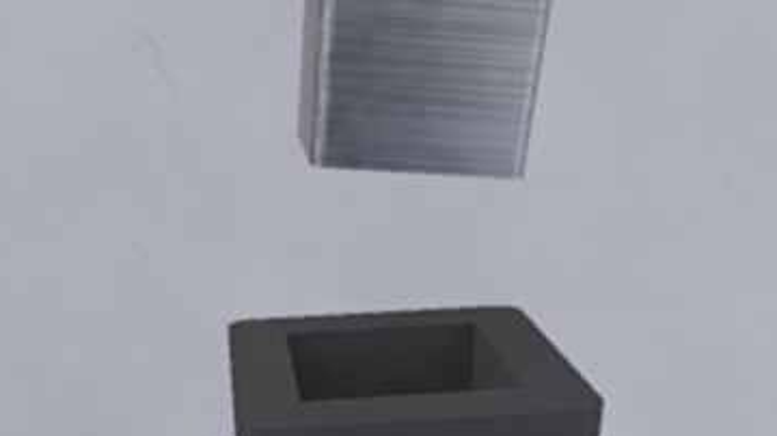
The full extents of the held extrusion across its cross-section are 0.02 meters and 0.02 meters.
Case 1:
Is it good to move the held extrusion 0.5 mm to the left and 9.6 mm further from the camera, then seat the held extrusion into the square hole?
No. That move goes the wrong way. Swing the held extrusion's rear end 6 degrees to the left, pivoting on its leading end. Move the held extrusion 0.5 mm to the left and 9.6 mm nearer to the camera. Then guide it straight in.
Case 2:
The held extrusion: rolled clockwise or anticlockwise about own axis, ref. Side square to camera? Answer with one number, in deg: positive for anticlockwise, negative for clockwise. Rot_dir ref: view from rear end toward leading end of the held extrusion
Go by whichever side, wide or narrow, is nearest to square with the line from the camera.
10
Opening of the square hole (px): [395, 358]
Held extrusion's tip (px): [403, 154]
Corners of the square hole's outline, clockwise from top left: [285, 333], [475, 322], [524, 388], [300, 401]
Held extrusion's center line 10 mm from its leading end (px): [415, 40]
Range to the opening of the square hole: 10.9 cm
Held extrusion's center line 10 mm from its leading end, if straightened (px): [404, 39]
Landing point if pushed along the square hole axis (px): [401, 329]
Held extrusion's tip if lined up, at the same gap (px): [397, 171]
